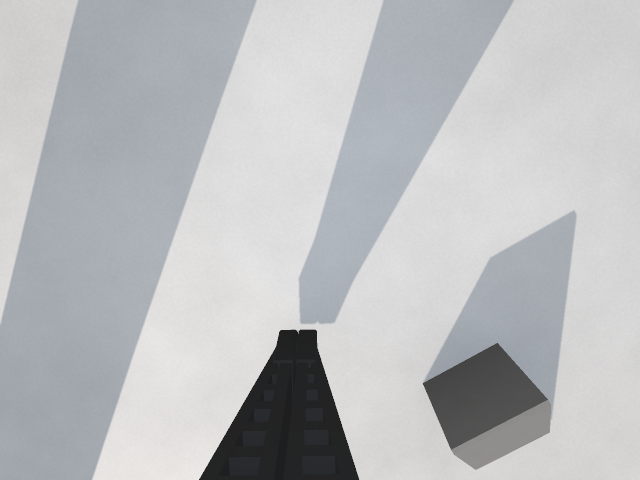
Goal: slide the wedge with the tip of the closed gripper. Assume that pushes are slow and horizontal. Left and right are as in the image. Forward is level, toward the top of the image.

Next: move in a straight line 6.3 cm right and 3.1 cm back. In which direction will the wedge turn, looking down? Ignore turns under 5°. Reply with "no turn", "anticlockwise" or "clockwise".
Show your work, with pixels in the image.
The push goes from (298, 353) to (474, 433).
In the image, it goes mostly right.
The center of mass is at (490, 414).
The push's line passes below the center of mass.
Pushing right, below the center of mass, turns it counterclockwise.
Answer: anticlockwise

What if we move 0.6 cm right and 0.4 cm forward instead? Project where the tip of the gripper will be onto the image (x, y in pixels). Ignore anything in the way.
(316, 342)

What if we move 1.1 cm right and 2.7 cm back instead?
(331, 424)
